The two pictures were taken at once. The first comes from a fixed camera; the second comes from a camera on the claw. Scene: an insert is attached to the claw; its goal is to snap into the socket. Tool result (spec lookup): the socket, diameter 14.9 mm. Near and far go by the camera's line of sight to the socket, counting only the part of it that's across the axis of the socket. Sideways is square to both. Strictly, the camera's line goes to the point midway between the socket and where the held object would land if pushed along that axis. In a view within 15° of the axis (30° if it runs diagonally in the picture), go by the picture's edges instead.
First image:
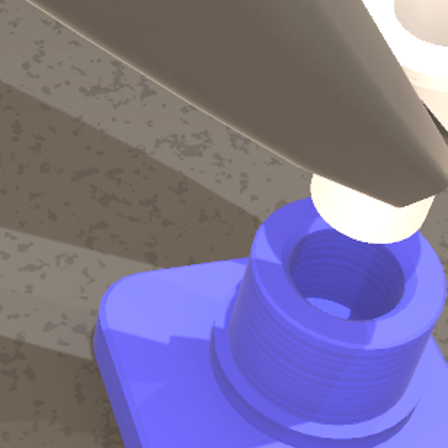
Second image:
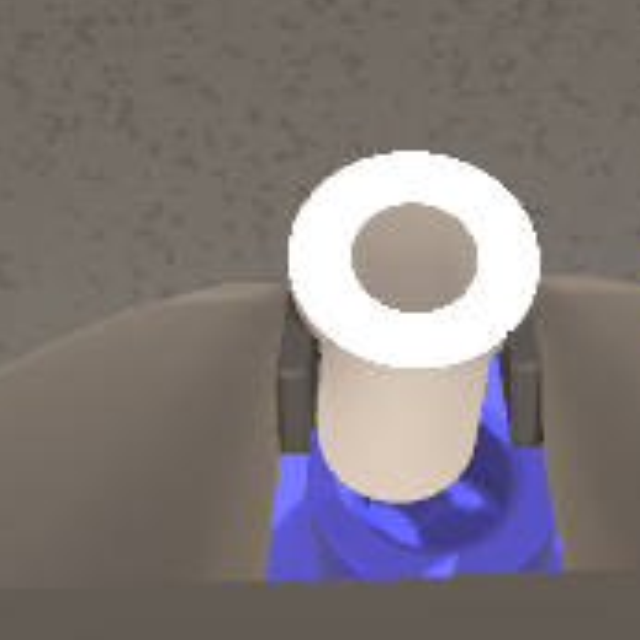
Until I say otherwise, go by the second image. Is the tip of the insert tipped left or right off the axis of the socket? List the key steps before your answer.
Tip at [397, 430]
30 mm back along its center line: [413, 269]
If it were straight, that would be at [396, 271]
The difference has a component of 17.5 px right
At about 12.72 px/mm, that's 17.5 / 12.72 = 1.4 mm
Its top leans asin(1.4 / 30) = 3° that way, so its tip points left
Answer: Left
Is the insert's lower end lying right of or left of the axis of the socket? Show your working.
Tip at [397, 430], socket at [435, 472]
Gap along the axis ≈ 9.5 mm
Pushed straight in, it lands at [397, 471]
Its miss has a component of 38.4 px left
Scale that way ≈ 10.44 px/mm
Offset = 38.4 / 10.44 = 3.7 mm
Answer: Left
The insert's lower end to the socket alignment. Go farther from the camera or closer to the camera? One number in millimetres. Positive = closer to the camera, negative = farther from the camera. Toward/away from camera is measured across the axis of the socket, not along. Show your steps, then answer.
The second image: tip at [397, 430], socket at [435, 472]
The first image: tip at [368, 196], socket at [349, 267]
Let g be the gap along the axis, d the offset away from the second image's camera, and s the offset to the right in the second image
s ≈ -3.7 mm
In the second image it looks 3.8 mm out along the axis: 0.4 g + 0.92 d + 0.02 s = 3.8
In the first image it looks 9.0 mm out along the axis: 0.67 g + 0.15 d - 0.73 s = 9.0
Solving: g = 9.4 mm, d = 0.1 mm
Answer: 0.1
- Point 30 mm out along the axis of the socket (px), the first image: [409, 100]
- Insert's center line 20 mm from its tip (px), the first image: [410, 87]
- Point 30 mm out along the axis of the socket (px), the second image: [440, 327]
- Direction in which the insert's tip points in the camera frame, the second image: [-0.09, 0.46, 0.88]
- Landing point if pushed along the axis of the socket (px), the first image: [351, 245]
